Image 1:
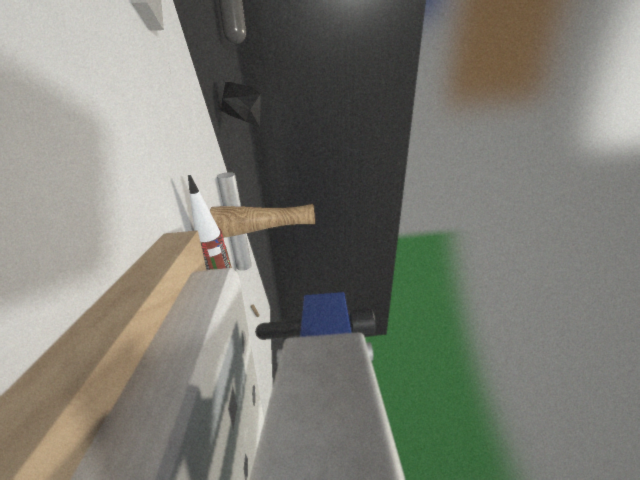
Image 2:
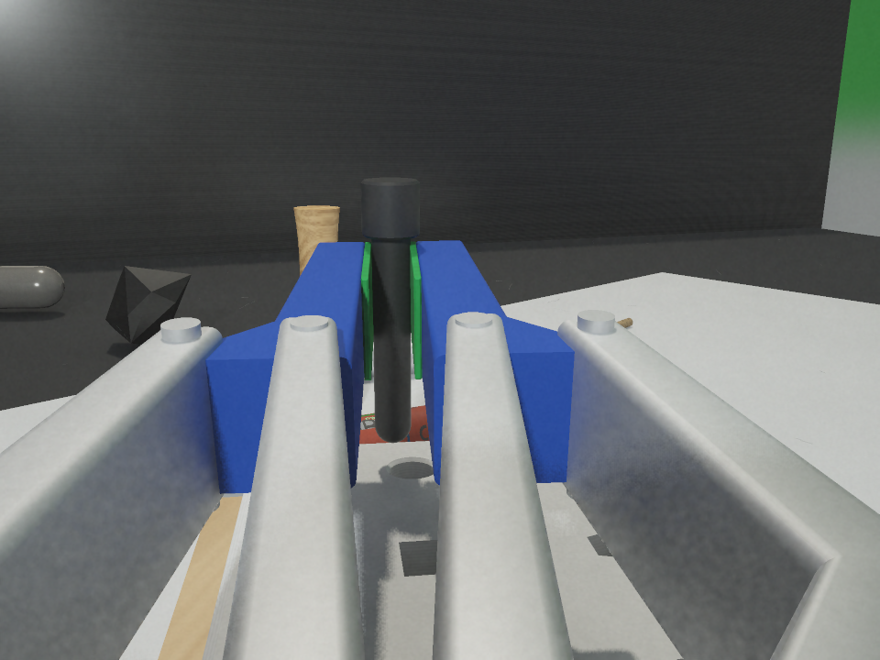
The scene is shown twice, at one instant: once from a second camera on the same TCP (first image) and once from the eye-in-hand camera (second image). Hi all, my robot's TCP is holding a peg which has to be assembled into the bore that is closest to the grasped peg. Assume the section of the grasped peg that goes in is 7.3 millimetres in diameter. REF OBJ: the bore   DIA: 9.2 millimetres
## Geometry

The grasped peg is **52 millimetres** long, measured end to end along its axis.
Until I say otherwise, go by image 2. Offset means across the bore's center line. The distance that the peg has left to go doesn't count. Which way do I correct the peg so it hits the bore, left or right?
right
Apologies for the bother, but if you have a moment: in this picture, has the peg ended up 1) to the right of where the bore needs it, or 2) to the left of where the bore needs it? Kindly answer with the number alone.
2
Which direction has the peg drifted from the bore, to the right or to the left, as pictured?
It has drifted to the left.
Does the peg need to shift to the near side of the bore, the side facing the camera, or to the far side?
near
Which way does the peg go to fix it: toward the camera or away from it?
Toward the camera, 1.6 mm.
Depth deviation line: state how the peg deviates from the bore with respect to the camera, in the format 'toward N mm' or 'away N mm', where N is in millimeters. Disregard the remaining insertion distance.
away 1.6 mm
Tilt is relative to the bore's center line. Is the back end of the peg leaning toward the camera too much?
Yes
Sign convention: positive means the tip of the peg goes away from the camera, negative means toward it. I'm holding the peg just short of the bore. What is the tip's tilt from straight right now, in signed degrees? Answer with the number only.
2.3
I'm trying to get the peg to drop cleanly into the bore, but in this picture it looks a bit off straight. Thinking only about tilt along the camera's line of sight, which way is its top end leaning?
Toward the camera
